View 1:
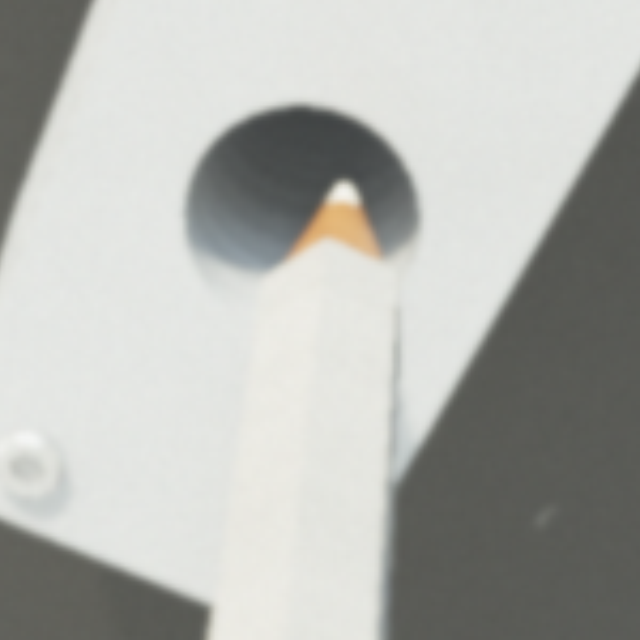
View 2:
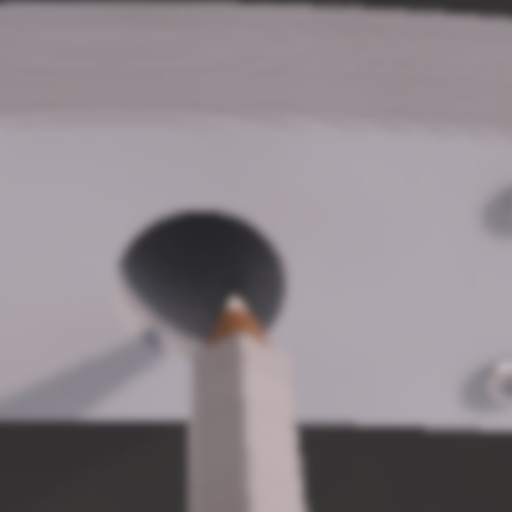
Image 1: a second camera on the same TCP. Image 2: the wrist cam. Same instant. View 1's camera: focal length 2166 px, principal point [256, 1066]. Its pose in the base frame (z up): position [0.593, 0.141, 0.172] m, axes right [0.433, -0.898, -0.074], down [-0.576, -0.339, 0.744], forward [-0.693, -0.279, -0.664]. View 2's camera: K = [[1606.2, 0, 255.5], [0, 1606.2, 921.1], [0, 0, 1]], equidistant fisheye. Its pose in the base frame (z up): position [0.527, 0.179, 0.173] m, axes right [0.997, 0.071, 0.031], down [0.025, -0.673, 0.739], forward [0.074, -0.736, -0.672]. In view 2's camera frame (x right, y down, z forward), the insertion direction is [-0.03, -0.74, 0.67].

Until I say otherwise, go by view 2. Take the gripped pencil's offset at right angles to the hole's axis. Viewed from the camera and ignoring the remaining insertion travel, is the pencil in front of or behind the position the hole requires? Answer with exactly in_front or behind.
behind
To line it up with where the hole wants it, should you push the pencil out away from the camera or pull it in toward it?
Pull in
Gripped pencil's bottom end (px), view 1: [344, 191]
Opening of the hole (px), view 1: [301, 222]
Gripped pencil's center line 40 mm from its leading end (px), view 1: [306, 572]
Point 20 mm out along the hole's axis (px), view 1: [280, 393]
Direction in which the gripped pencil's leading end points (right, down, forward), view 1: [0.07, -0.74, 0.66]
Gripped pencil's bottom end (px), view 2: [235, 303]
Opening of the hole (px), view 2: [200, 287]
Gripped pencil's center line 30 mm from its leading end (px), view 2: [243, 479]
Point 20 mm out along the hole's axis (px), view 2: [201, 394]
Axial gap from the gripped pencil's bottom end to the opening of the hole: 0 mm
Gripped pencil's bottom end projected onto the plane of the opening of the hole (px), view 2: [235, 302]
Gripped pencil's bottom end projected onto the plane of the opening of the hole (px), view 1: [344, 190]
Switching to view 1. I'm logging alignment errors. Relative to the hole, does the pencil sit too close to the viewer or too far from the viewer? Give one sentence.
It sits too close to the viewer.
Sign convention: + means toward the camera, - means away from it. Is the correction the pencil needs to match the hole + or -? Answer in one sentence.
The correction is -.
